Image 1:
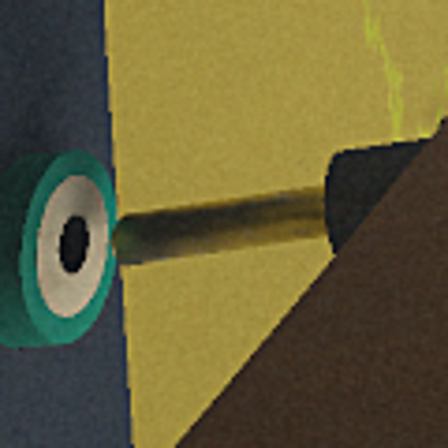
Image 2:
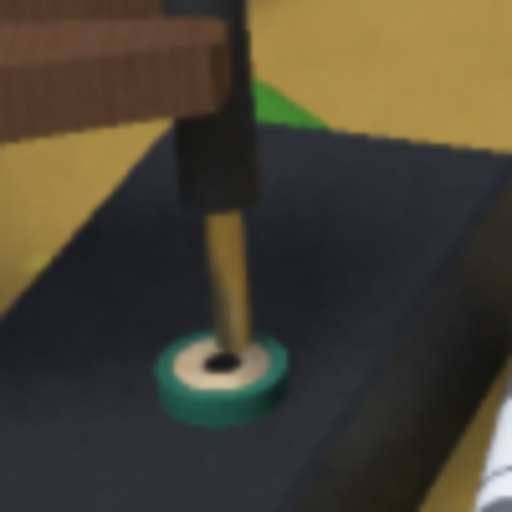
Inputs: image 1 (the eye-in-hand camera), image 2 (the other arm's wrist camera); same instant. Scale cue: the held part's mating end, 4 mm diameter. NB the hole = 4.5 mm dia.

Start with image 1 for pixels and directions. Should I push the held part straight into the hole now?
Not yet. Swing the held part's tail end 3 degrees toward the bottom of the picture and 2 degrees to the far side, pivoting on its tip. Shift the held part 2 mm to the near side. Then push it straight in.
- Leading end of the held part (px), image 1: (120, 241)
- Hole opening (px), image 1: (73, 244)
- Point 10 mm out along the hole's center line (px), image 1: (202, 233)
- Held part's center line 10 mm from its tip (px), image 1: (243, 222)
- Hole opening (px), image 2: (222, 363)
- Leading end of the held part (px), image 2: (233, 347)
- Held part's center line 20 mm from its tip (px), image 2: (219, 179)
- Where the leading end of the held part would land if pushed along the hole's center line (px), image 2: (235, 368)
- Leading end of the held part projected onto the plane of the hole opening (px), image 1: (86, 243)
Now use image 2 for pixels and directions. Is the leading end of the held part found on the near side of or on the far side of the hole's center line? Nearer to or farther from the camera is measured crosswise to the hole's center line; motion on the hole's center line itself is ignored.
Near side
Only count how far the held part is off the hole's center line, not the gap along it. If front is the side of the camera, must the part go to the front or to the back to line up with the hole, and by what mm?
To the back, 1 mm.
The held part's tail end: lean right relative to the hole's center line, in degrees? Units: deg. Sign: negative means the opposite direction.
0
